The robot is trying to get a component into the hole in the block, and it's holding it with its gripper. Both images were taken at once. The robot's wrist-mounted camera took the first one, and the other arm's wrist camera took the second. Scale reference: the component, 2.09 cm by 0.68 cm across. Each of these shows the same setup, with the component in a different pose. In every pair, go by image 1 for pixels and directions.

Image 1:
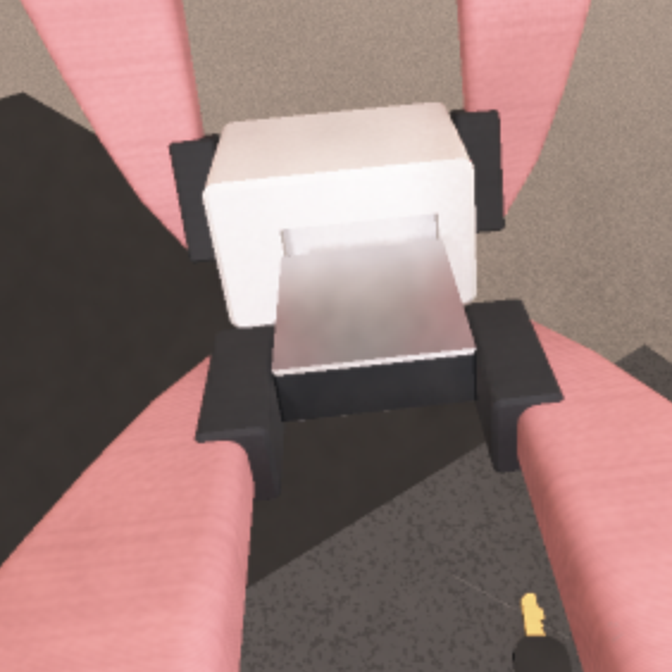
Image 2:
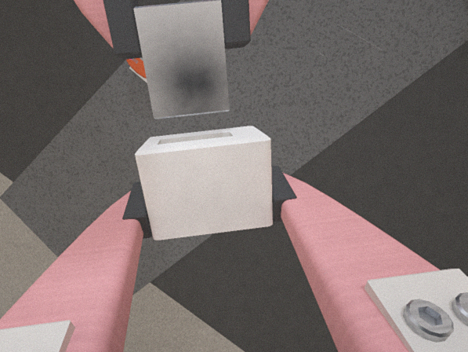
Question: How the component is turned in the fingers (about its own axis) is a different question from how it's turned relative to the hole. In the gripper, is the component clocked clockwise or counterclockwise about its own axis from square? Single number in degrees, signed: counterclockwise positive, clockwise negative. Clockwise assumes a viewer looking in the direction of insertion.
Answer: 0
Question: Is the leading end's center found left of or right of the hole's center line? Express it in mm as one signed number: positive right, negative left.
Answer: 0.0
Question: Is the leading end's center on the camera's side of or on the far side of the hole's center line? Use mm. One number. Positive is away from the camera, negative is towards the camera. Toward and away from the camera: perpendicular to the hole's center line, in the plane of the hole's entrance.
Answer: 0.0
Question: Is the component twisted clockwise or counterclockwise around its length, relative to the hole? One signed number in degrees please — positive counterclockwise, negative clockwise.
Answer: 0
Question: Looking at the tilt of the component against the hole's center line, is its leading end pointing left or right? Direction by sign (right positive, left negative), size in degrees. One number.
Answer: 0
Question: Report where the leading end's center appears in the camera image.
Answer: [364, 269]
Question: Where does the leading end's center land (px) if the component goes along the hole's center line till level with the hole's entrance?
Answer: [361, 246]

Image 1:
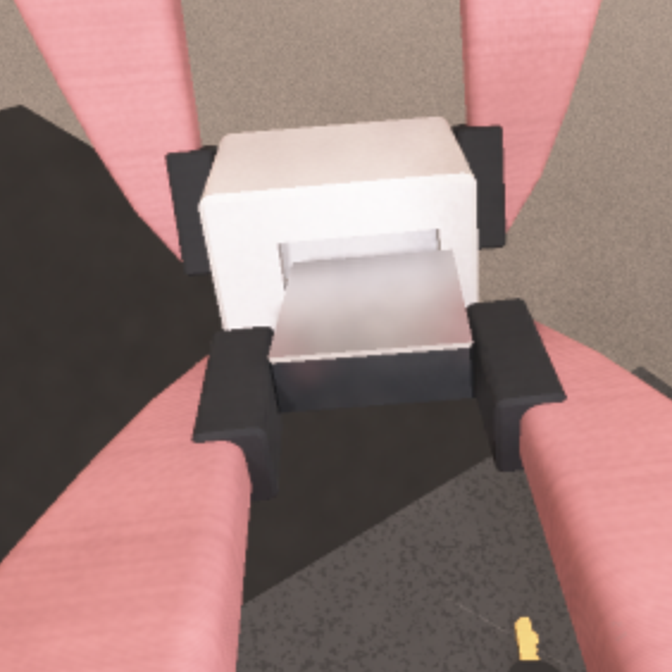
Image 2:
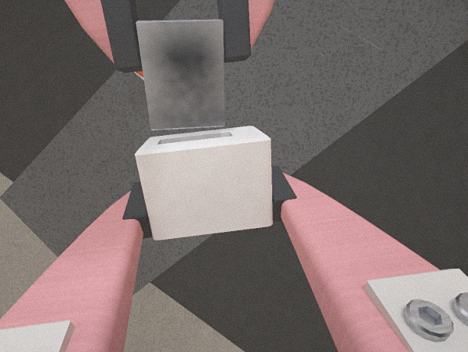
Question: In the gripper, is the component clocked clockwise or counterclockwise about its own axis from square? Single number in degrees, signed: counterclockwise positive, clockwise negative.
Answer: 0
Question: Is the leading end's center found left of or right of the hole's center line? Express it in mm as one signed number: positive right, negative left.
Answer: 1.6
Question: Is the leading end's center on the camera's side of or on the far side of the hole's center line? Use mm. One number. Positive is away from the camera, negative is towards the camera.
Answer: 1.0
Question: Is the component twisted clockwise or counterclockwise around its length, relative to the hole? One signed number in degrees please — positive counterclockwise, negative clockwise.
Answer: 1
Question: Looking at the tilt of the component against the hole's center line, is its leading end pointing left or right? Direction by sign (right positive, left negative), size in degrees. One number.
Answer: 4
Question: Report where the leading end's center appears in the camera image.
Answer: [374, 278]
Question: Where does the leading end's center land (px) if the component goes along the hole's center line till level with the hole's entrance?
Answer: [373, 266]

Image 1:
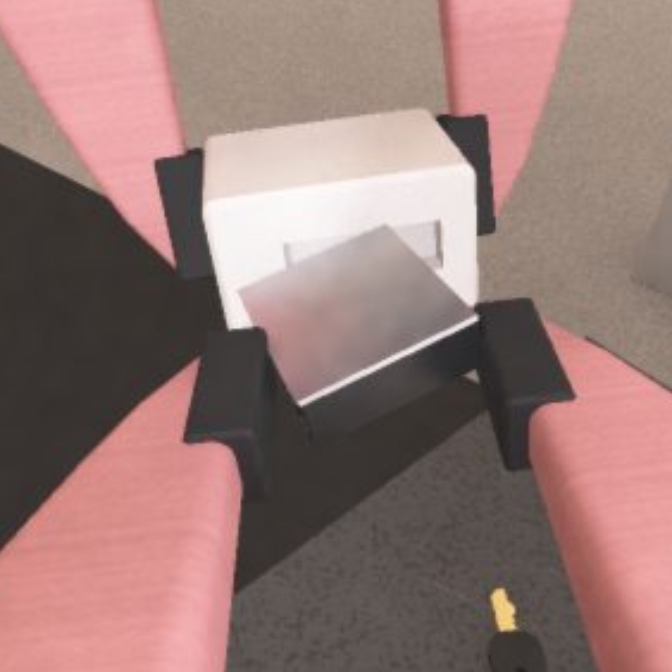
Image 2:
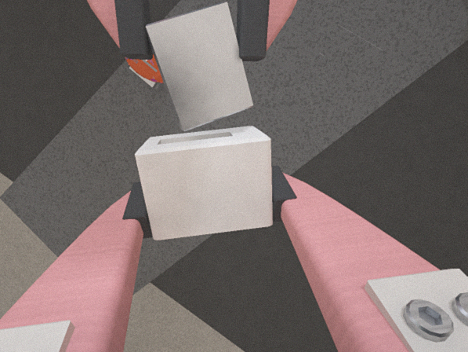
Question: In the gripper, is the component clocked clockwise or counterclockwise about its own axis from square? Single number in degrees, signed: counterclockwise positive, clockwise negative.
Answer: 11
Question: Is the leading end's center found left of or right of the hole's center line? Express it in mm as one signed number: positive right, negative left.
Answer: -6.6
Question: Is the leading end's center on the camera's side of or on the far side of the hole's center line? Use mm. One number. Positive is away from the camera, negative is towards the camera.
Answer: -1.8
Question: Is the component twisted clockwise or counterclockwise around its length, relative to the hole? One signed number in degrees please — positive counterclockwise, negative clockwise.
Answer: 11
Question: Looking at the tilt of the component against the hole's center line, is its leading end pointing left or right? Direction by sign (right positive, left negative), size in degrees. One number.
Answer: -12
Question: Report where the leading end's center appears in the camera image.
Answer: [319, 276]
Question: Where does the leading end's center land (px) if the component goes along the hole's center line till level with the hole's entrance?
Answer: [315, 259]

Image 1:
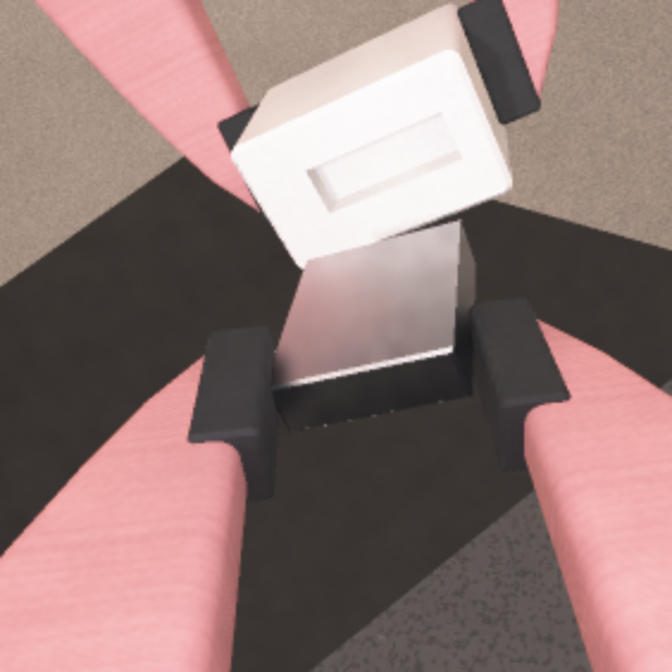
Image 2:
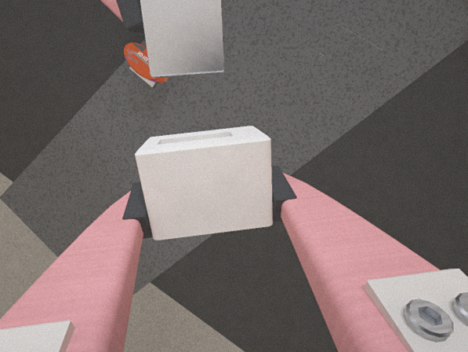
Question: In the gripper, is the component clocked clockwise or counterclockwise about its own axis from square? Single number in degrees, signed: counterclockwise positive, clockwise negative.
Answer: 15
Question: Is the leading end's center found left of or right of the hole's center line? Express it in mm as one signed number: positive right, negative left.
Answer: 3.2
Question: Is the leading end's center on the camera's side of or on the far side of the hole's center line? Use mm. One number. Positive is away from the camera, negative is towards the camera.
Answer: 5.3
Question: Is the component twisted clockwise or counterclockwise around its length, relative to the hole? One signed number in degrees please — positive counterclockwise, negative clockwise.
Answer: -6
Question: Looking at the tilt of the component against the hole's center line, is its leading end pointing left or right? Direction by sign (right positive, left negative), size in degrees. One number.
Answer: 1
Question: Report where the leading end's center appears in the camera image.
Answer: [391, 260]
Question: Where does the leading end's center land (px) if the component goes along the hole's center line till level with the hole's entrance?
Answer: [399, 201]

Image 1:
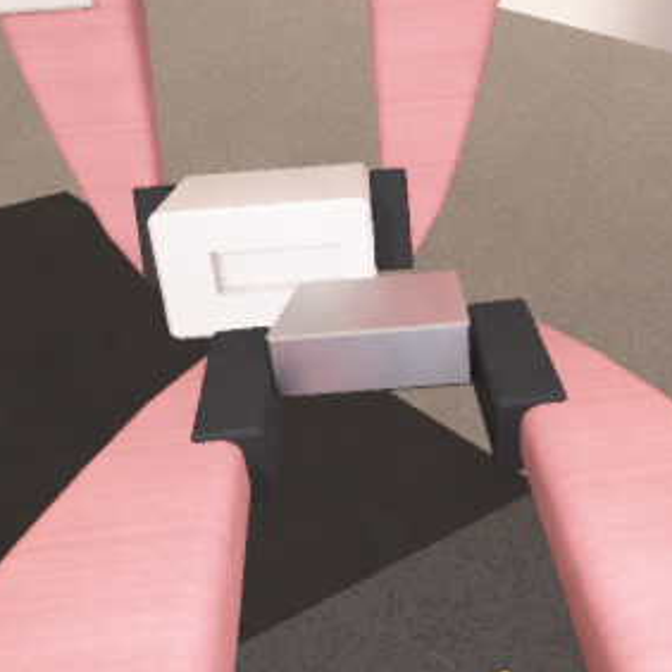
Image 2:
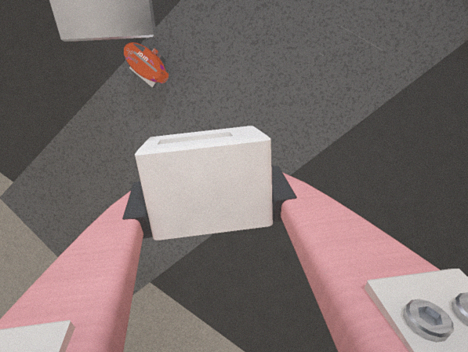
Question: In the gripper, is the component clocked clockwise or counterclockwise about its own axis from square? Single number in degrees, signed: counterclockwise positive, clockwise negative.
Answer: -1
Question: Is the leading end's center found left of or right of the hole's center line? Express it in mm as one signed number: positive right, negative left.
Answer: 15.5
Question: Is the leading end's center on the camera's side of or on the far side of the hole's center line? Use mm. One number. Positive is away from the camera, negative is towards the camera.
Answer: -7.7
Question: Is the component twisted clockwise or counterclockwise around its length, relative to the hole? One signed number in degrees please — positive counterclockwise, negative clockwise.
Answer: 1
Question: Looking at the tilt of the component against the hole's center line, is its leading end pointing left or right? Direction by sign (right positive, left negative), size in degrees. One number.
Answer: 4
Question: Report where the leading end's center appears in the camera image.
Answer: [379, 300]
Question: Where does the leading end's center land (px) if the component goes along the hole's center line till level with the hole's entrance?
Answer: [377, 239]
